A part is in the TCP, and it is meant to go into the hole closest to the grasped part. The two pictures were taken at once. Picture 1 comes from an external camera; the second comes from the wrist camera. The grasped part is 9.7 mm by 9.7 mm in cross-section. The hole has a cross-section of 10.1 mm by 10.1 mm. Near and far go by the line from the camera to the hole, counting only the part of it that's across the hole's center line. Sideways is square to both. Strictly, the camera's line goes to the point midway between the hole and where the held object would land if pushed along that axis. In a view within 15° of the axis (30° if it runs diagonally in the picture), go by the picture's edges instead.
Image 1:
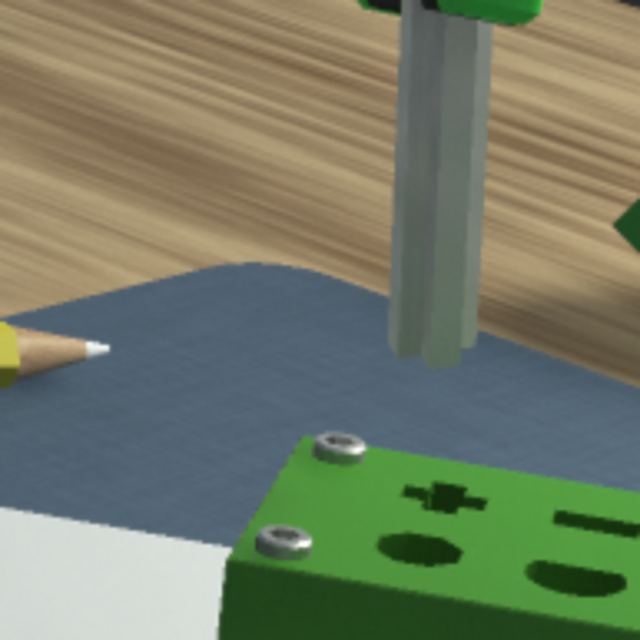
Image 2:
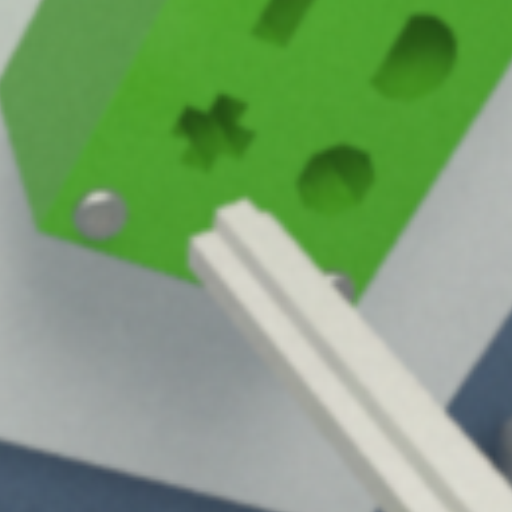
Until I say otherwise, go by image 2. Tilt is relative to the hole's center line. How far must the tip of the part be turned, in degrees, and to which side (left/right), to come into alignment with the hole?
10.1 degrees, right
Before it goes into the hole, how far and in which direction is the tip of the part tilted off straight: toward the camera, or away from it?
16.1° toward the camera
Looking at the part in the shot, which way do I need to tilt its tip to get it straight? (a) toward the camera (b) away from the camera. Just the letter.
b
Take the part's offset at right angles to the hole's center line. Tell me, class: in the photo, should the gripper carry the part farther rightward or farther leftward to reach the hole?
It should carry it farther rightward.
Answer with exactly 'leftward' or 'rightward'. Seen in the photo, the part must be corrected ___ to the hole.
rightward
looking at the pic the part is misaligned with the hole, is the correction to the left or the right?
to the right
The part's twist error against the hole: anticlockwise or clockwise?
The twist error is anticlockwise.
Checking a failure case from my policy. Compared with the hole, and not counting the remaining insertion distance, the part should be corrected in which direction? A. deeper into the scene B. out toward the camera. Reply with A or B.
B
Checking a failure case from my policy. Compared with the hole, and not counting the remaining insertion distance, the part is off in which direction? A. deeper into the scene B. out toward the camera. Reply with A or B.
A
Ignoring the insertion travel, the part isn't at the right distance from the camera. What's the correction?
Bring it closer to the camera.
